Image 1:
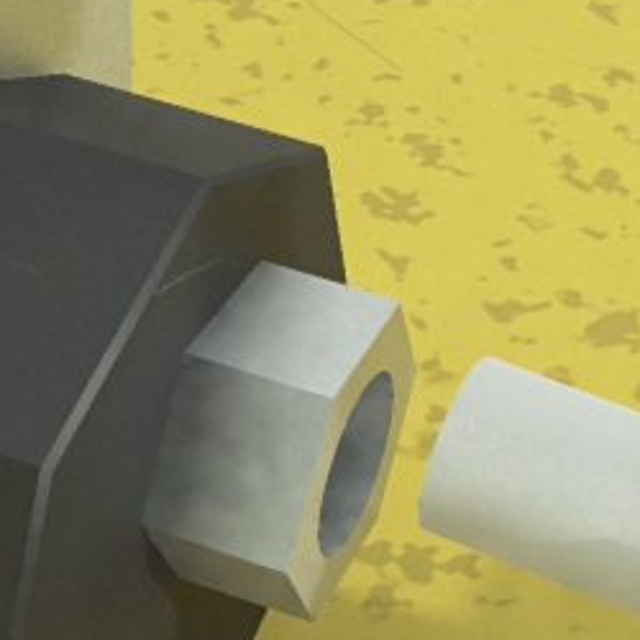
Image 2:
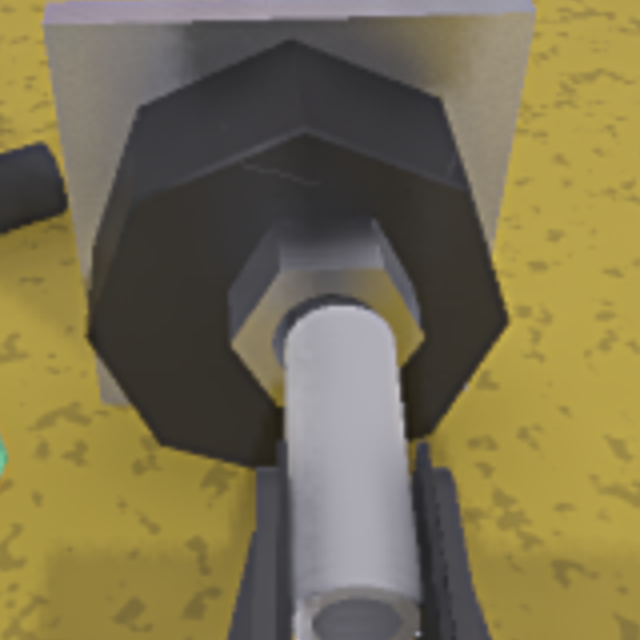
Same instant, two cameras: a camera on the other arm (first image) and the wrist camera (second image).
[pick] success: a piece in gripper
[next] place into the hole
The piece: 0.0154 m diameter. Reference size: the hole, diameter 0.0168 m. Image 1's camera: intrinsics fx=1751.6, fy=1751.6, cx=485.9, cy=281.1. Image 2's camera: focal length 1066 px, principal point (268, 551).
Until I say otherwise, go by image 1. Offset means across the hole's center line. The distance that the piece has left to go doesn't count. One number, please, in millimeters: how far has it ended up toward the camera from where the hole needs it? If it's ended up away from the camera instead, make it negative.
+3.1 mm

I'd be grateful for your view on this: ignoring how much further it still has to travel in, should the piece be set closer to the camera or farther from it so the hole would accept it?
farther

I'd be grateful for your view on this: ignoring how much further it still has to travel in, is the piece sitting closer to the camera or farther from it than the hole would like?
closer

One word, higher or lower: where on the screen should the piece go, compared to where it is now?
lower

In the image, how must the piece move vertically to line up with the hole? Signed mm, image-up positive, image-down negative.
-4.2 mm

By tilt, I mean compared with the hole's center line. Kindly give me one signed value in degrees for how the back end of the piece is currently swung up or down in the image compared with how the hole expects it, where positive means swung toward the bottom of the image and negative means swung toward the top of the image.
+4°

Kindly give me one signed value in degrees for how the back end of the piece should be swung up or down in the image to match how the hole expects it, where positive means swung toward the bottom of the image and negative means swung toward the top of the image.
-4°
